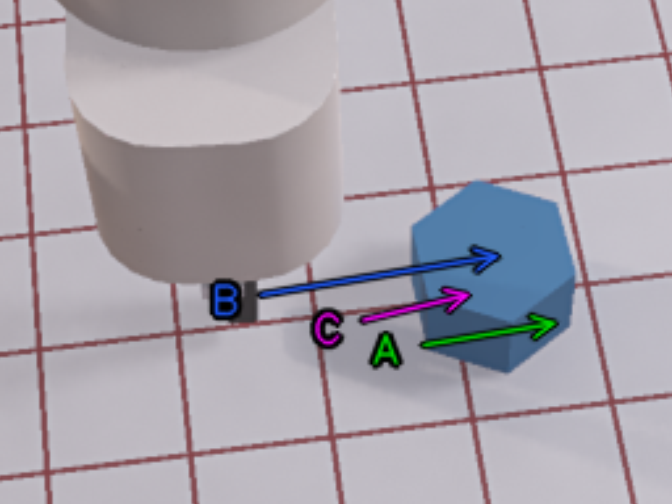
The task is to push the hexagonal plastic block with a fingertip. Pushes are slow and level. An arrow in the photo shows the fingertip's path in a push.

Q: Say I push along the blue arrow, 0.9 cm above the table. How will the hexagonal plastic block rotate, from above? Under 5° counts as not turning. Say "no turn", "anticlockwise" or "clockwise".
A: clockwise
